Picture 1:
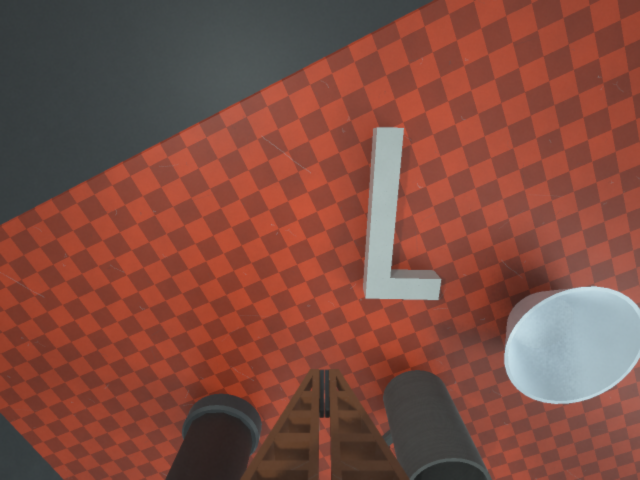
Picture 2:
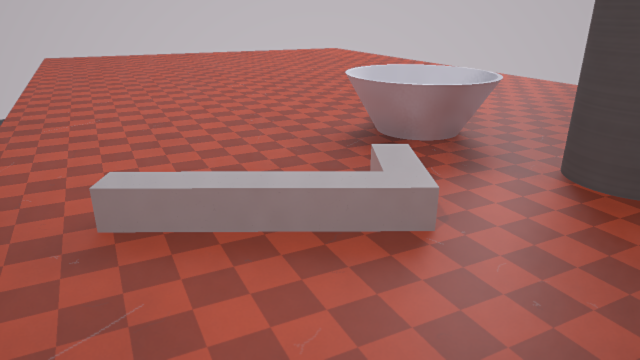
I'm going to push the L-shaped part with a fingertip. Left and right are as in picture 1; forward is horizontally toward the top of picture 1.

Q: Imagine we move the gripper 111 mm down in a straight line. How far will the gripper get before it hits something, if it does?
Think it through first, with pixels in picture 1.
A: Path of the gripper's tip: (324, 373) to (323, 264)
Height above the table: 200 mm to 89 mm
Nothing is in the way.
Answer: All the way
